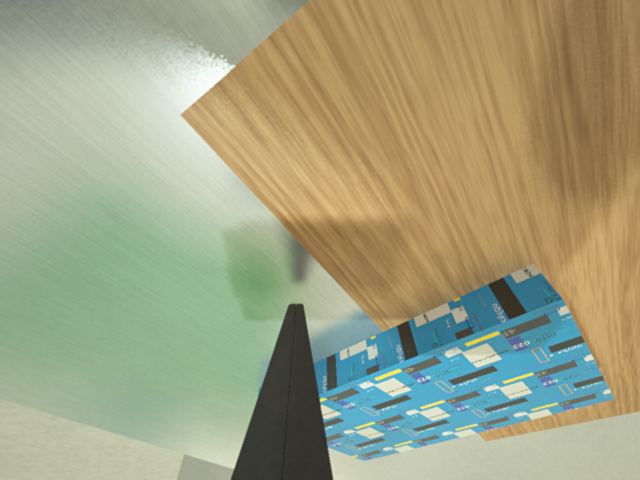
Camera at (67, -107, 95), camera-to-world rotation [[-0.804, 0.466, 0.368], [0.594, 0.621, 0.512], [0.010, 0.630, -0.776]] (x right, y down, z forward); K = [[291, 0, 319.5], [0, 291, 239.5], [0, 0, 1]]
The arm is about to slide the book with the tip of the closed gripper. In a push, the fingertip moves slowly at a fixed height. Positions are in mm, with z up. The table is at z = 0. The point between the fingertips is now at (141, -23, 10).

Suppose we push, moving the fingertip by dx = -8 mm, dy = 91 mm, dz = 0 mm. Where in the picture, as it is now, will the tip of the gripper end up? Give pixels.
(400, 378)

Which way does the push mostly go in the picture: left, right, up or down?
right

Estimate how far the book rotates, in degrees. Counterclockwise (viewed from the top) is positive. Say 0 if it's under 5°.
0

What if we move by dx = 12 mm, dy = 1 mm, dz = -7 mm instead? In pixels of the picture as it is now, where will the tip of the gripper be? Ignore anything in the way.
(280, 309)

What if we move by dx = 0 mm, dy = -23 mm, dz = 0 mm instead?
(262, 283)

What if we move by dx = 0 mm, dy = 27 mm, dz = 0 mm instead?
(330, 336)
